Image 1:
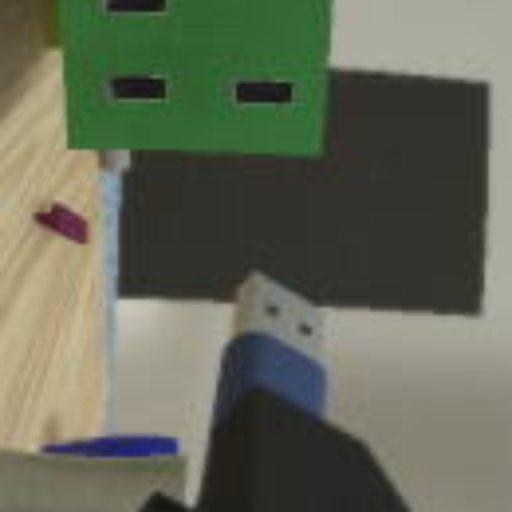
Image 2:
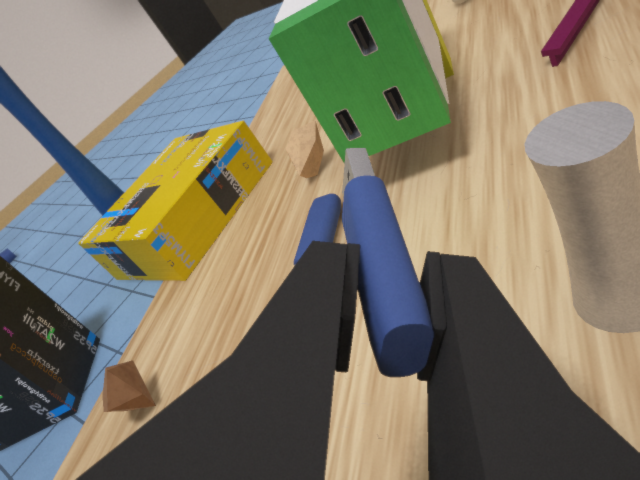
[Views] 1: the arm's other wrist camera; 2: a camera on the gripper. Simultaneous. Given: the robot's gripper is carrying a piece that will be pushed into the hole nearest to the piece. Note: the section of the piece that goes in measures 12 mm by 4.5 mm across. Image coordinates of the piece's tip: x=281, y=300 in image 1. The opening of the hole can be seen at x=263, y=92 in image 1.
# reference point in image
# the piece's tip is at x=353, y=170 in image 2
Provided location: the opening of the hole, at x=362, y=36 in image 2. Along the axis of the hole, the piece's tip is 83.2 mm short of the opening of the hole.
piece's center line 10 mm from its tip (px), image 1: x=276, y=352
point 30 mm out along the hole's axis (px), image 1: x=268, y=142
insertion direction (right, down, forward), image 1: [0.08, -0.65, 0.76]
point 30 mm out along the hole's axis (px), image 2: x=358, y=73
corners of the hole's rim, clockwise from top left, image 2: x=347, y=22, x=361, y=15, x=377, y=49, x=364, y=55
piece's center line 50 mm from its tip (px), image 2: x=404, y=348
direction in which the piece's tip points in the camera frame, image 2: [-0.13, -0.64, 0.76]
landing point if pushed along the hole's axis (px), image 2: x=367, y=33
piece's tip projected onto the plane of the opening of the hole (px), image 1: x=263, y=98
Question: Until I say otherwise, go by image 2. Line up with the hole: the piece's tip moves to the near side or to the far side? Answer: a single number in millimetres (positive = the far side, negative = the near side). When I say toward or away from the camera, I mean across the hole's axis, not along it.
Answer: 0.9
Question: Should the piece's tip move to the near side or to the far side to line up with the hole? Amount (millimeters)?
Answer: far side, 0.9 mm
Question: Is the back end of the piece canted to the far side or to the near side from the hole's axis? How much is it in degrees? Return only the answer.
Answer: near side, 1°
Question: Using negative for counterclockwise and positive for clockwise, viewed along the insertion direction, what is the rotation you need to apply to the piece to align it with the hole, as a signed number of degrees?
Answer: -32°
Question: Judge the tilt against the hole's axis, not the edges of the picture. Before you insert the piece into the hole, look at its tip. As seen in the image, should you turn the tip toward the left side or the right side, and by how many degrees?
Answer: The right side, 12 degrees
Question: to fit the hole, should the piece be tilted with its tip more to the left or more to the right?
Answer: right
